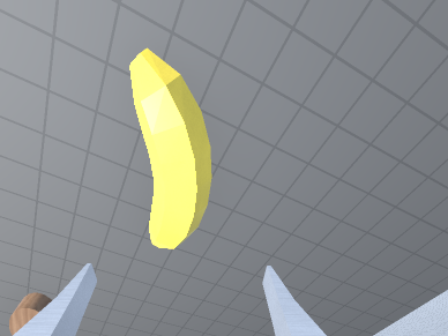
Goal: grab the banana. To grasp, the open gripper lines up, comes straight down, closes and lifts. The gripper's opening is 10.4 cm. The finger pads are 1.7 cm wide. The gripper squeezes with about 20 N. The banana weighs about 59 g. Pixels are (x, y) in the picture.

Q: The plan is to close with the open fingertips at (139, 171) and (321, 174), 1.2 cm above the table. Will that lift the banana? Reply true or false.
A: true
